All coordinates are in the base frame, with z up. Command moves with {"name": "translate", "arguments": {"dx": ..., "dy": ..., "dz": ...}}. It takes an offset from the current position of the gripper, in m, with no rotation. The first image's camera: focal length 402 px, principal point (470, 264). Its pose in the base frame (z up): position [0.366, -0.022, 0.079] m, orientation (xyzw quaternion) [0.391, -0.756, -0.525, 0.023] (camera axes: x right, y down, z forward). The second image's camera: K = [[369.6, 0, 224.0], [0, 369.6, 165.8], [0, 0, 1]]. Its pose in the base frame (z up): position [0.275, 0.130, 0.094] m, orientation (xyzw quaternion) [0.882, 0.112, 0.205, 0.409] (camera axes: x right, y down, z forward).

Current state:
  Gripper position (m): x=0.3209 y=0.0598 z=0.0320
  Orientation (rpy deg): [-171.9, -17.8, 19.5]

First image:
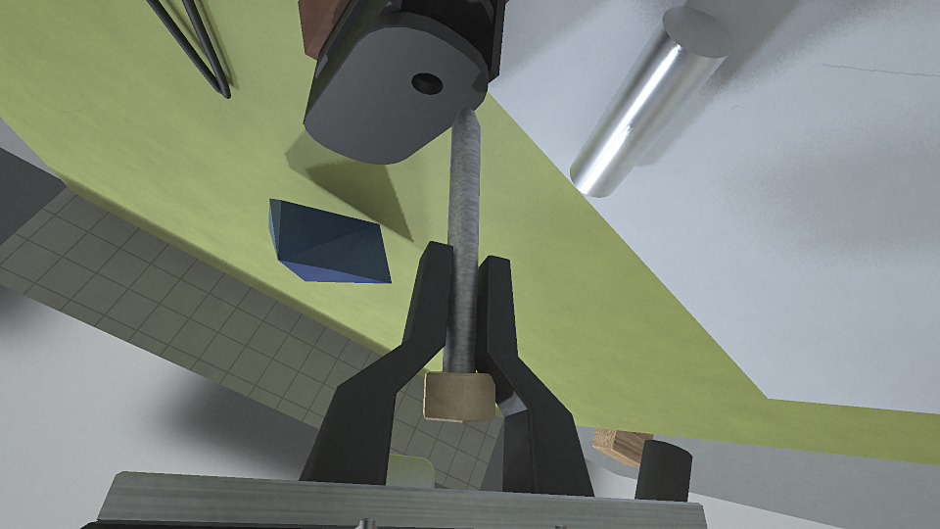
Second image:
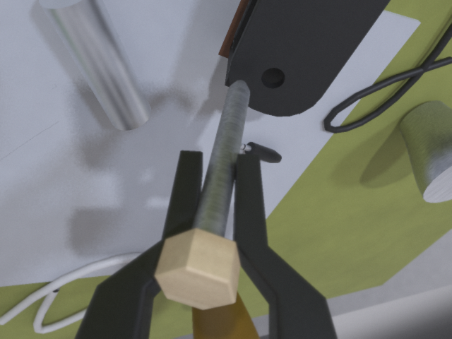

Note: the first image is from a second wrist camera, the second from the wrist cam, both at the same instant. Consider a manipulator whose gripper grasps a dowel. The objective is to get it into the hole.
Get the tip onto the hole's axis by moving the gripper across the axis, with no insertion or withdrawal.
{"name": "translate", "arguments": {"dx": 0.0103, "dy": 0.0044, "dz": 0.0041}}
